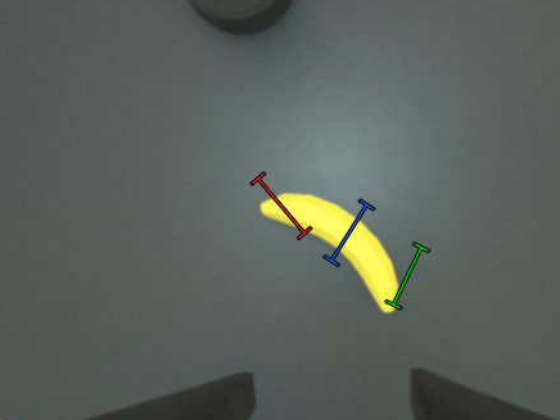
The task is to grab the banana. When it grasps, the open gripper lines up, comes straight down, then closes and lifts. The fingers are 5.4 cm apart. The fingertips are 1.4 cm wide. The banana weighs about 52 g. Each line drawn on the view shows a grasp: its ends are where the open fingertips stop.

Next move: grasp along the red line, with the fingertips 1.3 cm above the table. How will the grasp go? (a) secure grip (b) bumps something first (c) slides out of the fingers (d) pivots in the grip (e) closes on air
b
